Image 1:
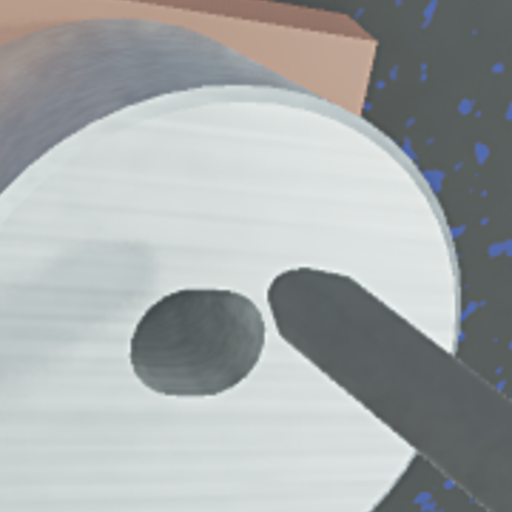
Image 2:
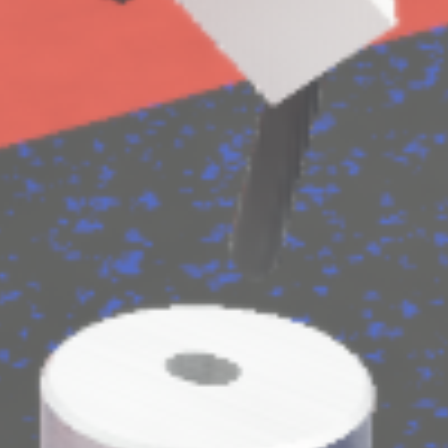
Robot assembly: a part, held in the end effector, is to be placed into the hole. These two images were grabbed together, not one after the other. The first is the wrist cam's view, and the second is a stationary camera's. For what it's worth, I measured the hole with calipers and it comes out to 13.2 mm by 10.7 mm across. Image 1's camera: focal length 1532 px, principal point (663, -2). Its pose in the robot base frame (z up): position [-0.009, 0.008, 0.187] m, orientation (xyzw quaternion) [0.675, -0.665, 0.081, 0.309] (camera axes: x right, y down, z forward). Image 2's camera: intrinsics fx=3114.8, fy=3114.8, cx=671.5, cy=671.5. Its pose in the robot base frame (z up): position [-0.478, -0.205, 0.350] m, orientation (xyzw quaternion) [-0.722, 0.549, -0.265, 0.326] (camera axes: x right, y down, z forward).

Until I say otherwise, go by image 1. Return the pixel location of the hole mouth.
(199, 342)
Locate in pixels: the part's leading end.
(291, 286)
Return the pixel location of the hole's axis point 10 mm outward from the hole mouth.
(234, 379)
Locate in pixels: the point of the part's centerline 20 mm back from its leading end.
(435, 401)
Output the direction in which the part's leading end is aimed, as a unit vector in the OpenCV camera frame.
[-0.73, -0.36, 0.58]
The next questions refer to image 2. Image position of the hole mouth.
(202, 368)
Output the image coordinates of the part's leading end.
(249, 271)
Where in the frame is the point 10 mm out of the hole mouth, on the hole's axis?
(204, 313)
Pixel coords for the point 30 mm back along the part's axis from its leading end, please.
(283, 135)
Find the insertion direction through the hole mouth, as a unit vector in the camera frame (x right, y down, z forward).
[-0.10, 0.84, 0.53]
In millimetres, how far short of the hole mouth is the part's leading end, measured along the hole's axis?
14.4 mm
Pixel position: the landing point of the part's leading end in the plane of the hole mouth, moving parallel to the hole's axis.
(246, 349)
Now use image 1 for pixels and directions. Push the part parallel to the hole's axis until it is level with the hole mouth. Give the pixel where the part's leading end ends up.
(236, 241)
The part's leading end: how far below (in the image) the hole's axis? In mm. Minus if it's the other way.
-9.4
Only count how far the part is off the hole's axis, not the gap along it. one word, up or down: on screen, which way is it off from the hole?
up
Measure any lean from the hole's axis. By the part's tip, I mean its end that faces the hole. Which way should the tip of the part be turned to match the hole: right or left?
Right
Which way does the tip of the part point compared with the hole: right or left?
Left
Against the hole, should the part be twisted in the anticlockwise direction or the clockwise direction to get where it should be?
clockwise
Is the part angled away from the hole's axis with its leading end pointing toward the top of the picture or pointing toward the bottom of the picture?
up
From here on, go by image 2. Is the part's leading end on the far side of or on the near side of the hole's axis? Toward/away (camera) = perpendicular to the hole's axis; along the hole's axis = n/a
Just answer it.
far side
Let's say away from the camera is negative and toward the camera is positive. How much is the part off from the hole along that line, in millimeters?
-7.5 mm
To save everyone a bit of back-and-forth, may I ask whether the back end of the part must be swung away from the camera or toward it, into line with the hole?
Away
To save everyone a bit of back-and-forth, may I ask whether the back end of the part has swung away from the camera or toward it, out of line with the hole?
Toward
